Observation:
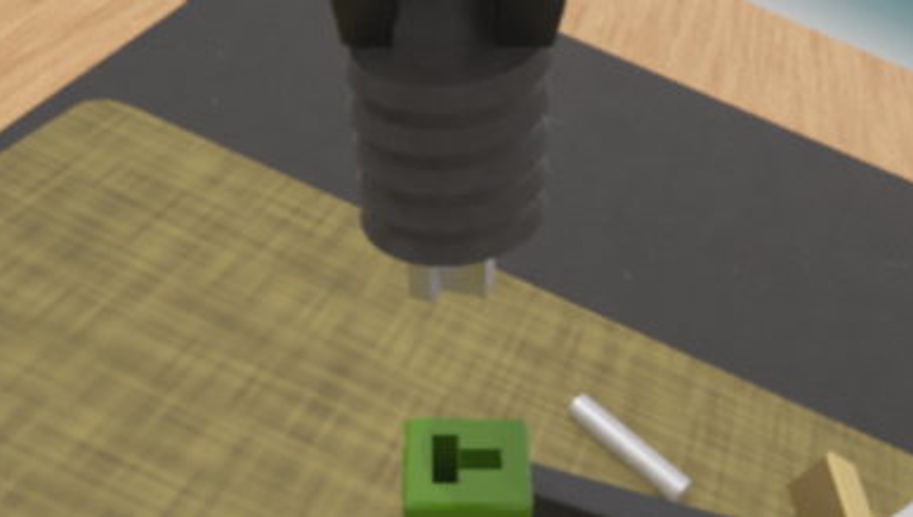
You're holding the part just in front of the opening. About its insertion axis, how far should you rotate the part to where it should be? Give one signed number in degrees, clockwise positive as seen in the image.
-20°
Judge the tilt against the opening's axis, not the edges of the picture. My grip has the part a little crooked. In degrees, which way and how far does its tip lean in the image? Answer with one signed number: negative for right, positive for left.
-2°
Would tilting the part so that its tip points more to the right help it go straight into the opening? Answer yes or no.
no
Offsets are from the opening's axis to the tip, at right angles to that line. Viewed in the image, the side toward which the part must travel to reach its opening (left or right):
Right
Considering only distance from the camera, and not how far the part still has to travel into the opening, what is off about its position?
It is too far from the camera
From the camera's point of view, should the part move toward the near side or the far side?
Toward the near side.
